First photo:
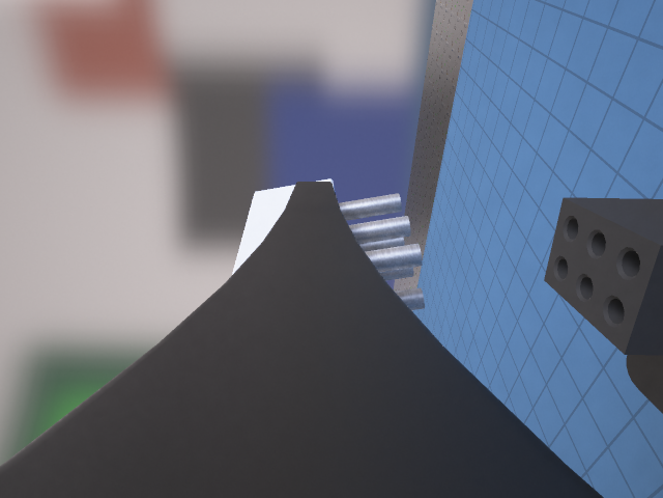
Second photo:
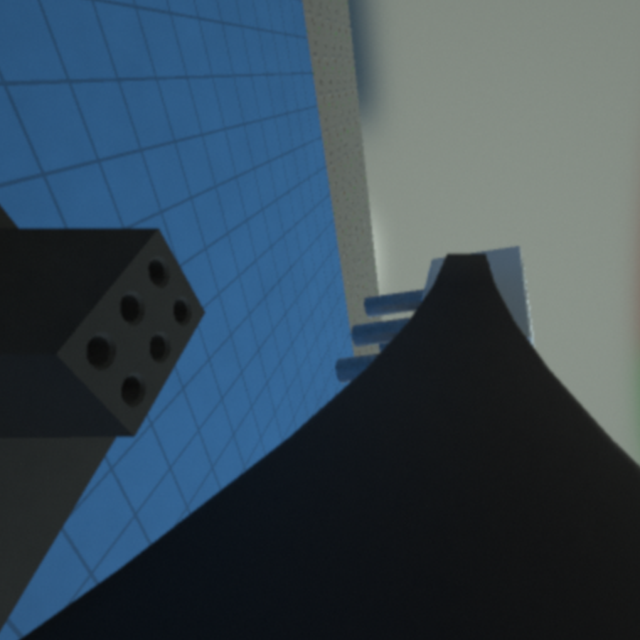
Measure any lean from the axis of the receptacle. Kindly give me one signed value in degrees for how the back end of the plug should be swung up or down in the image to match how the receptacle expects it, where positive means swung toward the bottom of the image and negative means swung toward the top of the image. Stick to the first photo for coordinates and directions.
-10°
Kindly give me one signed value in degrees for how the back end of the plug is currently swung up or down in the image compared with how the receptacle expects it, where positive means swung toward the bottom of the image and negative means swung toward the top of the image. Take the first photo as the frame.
+10°
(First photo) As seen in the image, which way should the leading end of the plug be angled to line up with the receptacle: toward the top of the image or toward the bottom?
bottom
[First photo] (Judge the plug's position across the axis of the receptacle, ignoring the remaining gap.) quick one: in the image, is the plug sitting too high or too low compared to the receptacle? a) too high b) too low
a
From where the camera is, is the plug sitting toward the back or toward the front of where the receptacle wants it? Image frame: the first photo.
front
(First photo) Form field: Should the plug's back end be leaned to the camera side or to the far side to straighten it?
The back end should be leaned 4° to the camera side.
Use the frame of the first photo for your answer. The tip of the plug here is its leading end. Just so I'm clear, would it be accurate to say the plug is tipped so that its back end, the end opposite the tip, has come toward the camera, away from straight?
No
